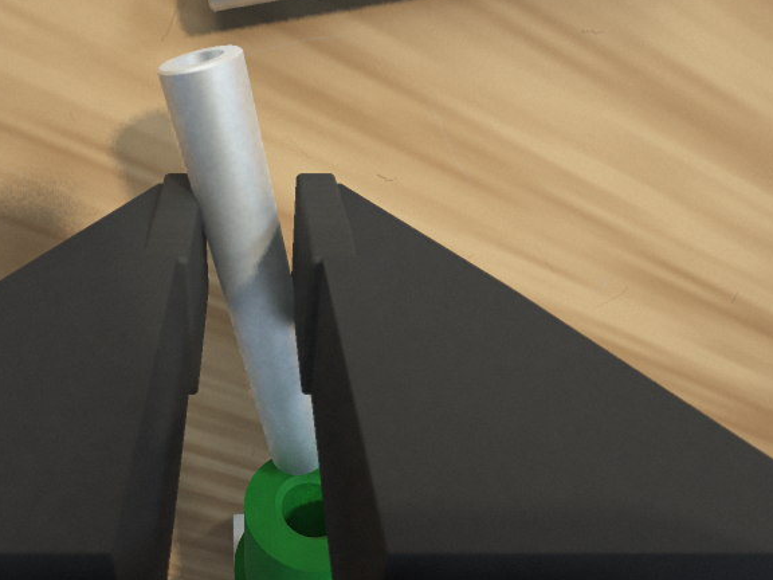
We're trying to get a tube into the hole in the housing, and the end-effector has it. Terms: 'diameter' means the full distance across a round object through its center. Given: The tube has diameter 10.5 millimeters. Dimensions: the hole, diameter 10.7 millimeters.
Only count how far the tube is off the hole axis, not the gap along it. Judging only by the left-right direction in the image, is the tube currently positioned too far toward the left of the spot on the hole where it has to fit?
Yes

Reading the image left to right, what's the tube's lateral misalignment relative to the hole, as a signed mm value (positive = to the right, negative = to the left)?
-3 mm

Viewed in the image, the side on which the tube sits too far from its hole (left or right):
Left

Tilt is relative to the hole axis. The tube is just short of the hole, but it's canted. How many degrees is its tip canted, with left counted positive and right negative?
-12°

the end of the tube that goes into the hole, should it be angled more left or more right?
left

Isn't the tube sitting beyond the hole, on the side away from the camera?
Yes

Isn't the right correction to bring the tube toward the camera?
Yes

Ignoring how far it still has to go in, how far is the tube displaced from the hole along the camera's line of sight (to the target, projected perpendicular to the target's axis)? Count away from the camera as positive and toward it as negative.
+8 mm
